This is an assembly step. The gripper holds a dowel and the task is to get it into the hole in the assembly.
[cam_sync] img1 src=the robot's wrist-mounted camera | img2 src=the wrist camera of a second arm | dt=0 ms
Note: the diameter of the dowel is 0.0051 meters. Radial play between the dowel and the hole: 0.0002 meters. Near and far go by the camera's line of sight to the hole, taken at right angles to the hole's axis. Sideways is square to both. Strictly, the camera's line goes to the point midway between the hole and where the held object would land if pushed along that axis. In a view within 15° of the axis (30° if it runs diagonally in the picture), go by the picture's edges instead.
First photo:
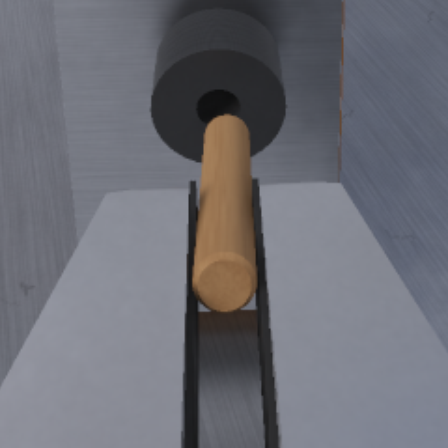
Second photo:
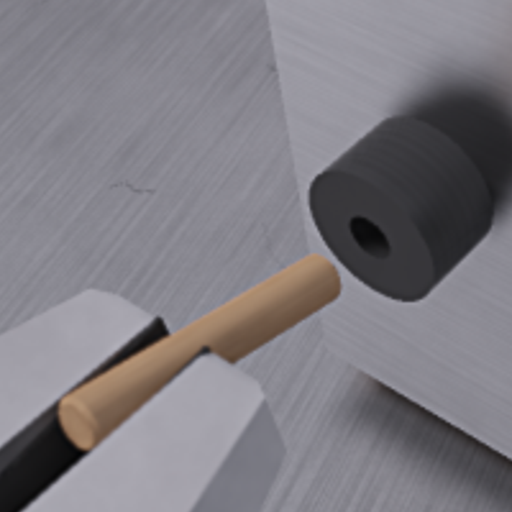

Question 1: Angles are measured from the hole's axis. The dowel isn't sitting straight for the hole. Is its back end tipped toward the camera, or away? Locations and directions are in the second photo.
Toward

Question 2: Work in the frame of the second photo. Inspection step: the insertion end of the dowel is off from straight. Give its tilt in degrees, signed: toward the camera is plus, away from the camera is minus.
-11.4°

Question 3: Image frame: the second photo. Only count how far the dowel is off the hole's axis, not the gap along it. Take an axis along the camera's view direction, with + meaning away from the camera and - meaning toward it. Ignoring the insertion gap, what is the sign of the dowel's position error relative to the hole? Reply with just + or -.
-

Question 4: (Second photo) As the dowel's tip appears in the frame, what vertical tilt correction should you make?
Tip tilted up

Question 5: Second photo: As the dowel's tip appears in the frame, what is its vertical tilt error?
Tip tilted down
